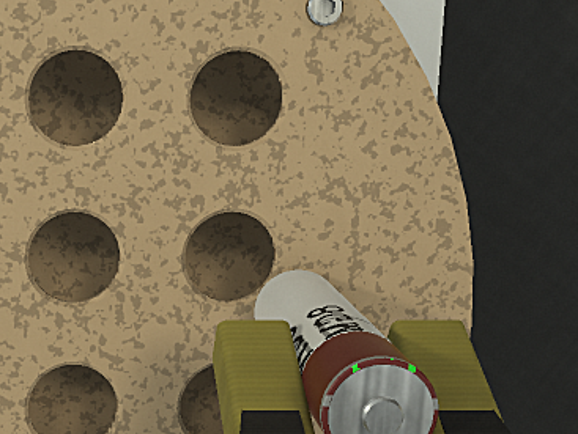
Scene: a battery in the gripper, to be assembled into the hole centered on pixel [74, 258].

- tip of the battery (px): (296,310)
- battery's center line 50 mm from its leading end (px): (380,414)
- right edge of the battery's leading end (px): (338,310)
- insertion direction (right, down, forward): [-0.04, -0.20, 0.98]
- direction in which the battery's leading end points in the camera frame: [0.03, -0.23, 0.97]
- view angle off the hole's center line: 11°
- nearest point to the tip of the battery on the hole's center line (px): (75,259)
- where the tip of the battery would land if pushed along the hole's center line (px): (295,309)
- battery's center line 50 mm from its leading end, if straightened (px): (410,403)

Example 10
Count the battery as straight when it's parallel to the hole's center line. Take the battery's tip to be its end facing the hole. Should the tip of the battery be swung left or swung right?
It should be swung left.

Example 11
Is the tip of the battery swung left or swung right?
It's swung right.

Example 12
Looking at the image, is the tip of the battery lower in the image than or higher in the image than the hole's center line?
lower

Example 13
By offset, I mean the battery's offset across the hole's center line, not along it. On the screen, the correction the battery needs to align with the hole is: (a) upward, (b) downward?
(a) upward

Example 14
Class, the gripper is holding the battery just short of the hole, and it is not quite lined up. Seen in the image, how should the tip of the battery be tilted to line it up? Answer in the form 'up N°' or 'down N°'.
down 2°

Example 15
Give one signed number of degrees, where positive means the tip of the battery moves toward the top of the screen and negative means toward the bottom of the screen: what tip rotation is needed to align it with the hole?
-2
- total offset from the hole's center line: 3.88 cm
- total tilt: 4°
